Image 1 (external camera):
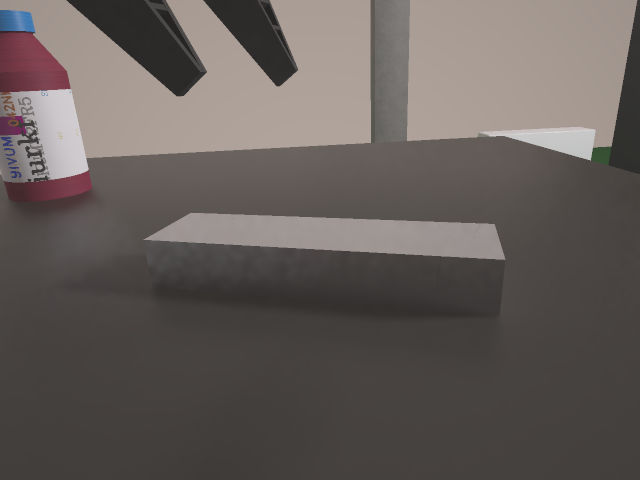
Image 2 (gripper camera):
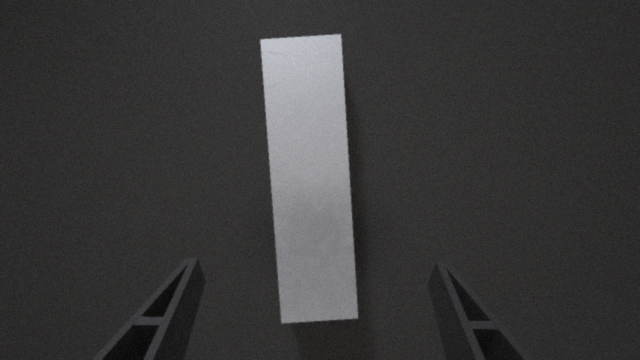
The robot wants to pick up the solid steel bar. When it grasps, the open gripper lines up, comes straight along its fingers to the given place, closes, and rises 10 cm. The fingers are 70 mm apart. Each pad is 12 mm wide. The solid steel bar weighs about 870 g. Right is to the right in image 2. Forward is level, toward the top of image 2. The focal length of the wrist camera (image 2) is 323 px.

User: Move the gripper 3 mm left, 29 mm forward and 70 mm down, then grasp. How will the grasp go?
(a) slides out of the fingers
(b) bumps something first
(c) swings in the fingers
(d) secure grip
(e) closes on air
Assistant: d

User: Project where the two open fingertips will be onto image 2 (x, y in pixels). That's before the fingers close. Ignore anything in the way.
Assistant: (244, 169) and (379, 171)

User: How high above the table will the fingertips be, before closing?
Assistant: 10 mm
